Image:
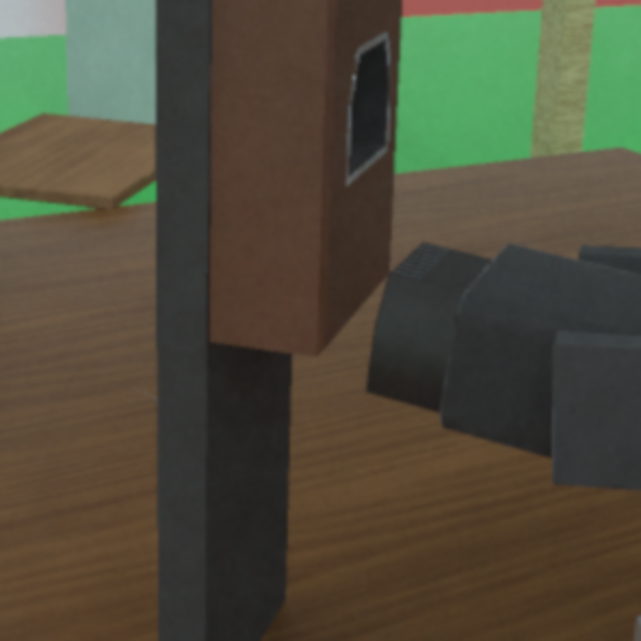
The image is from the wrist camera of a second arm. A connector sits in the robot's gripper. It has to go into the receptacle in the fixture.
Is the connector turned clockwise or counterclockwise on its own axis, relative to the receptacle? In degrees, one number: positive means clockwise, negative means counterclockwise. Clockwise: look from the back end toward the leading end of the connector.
-1.7

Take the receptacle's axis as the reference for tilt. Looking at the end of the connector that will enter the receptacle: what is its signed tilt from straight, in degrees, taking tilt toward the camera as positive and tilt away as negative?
-2.4°

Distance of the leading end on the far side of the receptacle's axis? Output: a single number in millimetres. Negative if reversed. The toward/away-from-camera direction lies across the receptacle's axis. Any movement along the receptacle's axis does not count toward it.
-10

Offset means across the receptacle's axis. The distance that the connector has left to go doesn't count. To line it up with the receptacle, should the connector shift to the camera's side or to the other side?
the other side

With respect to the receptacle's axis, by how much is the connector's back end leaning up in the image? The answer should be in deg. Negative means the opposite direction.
-6.7

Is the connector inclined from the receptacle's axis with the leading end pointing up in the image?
yes
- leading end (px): (397, 311)
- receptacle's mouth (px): (370, 104)
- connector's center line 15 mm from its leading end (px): (511, 341)
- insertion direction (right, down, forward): [-0.97, -0.12, 0.22]
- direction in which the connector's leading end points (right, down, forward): [-0.94, -0.24, 0.25]
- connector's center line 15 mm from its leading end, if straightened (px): (515, 327)
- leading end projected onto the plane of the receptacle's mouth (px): (325, 301)
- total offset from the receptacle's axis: 28 mm
